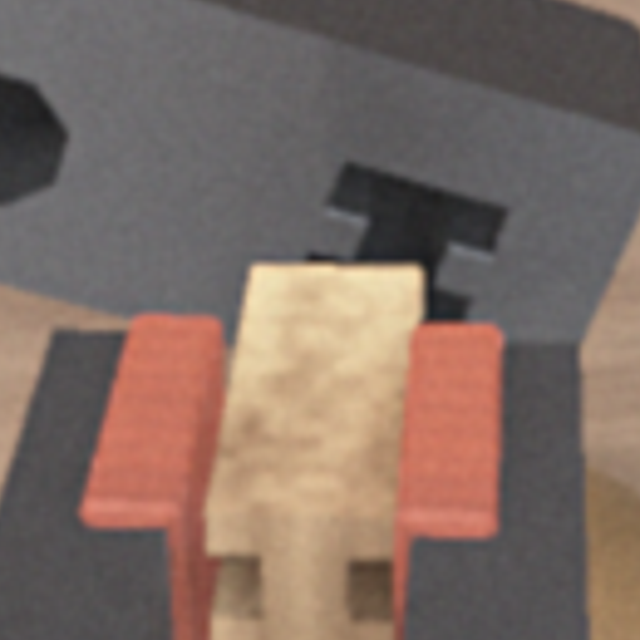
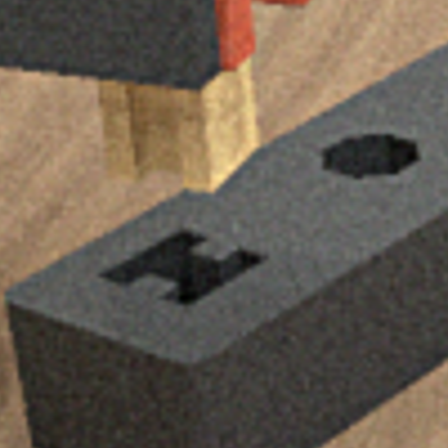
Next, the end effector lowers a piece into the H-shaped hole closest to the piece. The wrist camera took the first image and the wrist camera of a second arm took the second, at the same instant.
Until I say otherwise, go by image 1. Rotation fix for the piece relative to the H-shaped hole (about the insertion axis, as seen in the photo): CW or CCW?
CW
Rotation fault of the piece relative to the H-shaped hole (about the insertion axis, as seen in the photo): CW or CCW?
CCW
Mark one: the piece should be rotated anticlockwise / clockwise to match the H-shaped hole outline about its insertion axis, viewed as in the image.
clockwise
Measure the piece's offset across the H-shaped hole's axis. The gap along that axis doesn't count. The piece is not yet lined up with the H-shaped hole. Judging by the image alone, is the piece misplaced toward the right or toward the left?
Toward the left
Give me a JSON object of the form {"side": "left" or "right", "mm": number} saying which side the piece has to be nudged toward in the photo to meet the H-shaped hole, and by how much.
{"side": "right", "mm": 4.4}
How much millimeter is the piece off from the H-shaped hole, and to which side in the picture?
4.4 mm to the left
